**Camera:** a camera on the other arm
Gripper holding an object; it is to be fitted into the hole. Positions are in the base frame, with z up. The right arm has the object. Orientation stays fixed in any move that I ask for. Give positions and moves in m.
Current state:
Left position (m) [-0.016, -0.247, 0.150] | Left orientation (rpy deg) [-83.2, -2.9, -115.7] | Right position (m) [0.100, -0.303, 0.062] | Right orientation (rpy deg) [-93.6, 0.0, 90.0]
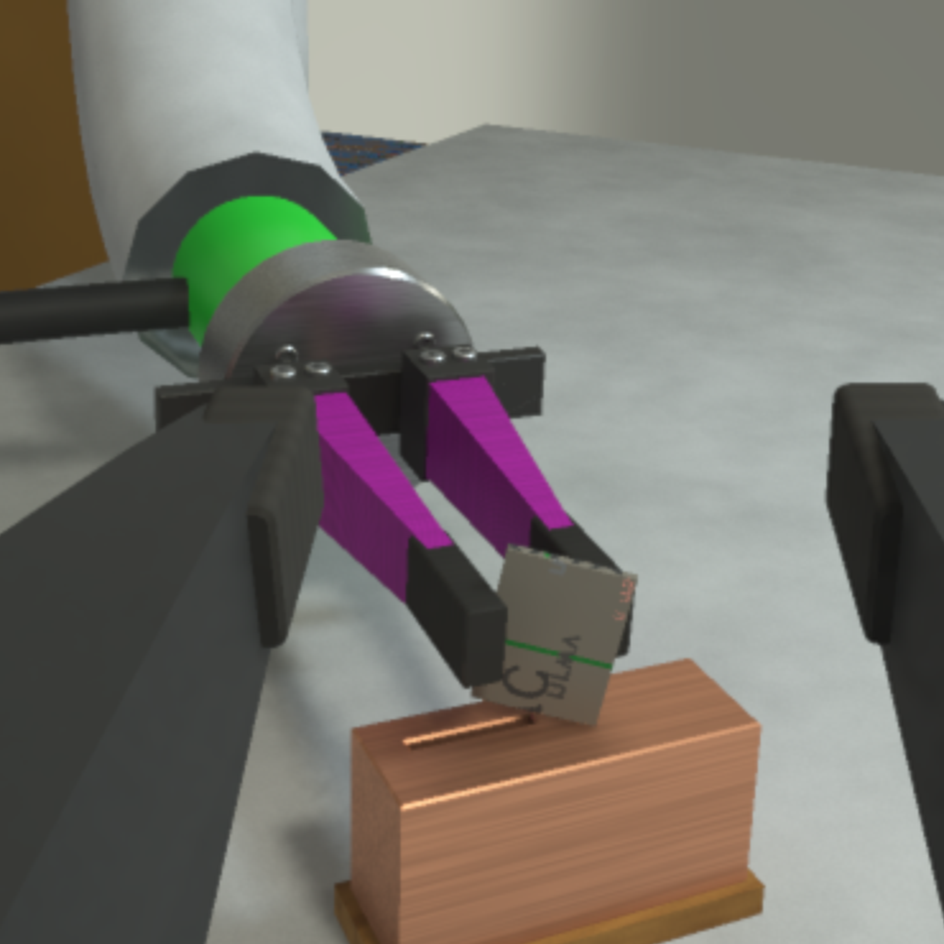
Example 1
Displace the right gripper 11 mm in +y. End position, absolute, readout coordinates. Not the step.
[0.100, -0.292, 0.062]
